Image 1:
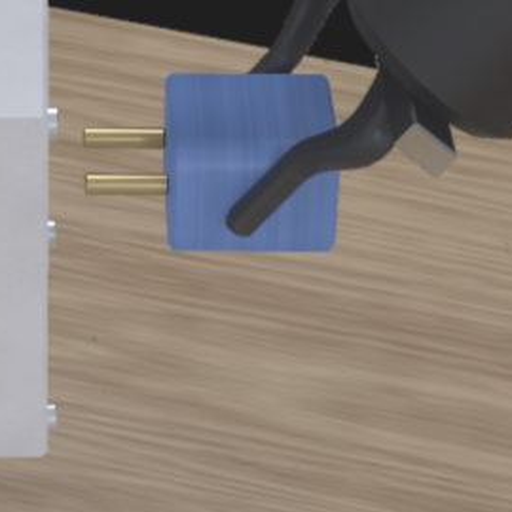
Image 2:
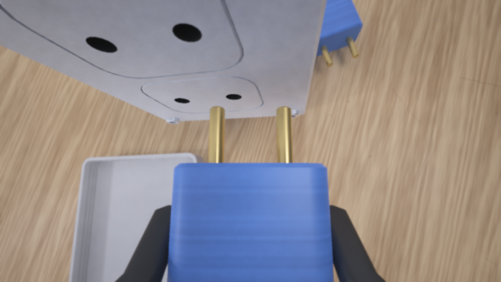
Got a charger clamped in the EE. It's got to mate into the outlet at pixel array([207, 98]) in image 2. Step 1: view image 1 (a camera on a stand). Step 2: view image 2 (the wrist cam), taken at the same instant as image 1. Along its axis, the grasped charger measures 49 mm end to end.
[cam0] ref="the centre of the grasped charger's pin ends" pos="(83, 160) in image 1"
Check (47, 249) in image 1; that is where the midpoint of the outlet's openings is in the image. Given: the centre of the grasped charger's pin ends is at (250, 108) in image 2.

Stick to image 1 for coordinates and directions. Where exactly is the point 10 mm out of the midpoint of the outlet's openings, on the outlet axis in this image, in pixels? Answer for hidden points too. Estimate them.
(98, 249)

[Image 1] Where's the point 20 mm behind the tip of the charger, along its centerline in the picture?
(184, 161)

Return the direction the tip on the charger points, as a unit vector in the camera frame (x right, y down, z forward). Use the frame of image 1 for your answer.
[-1.00, 0.00, -0.05]

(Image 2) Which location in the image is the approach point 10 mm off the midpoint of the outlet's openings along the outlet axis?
(206, 127)

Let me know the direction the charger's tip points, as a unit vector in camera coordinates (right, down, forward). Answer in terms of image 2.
[0.00, -0.99, 0.17]

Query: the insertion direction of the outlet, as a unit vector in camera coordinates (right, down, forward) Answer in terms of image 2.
[0.00, -0.99, 0.17]

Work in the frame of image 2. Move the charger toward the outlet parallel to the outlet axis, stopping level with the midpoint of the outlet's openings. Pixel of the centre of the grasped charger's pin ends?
(250, 84)

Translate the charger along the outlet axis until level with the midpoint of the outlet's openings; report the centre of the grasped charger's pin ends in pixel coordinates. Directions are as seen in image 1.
(47, 160)

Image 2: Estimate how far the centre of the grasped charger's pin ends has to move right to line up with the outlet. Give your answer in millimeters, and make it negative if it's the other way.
-14

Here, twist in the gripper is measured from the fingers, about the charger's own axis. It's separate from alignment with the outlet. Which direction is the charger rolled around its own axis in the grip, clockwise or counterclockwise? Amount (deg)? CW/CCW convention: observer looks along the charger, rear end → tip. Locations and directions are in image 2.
0°

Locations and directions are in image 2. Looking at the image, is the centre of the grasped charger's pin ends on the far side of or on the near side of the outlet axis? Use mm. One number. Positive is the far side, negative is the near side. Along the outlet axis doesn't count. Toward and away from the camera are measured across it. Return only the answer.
-13

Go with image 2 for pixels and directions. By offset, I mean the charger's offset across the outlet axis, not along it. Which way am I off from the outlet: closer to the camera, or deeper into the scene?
Closer to the camera.

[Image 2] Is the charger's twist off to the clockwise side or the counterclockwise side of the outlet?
clockwise
